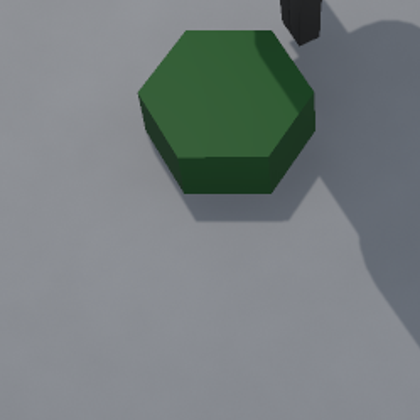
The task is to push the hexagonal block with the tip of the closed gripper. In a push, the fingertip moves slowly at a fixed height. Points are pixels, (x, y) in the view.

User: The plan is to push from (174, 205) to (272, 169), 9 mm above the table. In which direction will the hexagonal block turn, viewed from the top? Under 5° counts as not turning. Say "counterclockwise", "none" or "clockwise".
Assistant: counterclockwise
